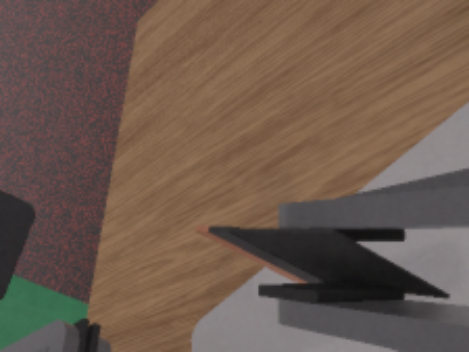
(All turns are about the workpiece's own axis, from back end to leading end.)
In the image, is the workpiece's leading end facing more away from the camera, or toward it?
Away
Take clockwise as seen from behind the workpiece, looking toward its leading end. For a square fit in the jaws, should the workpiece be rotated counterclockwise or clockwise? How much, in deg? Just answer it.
23° counterclockwise
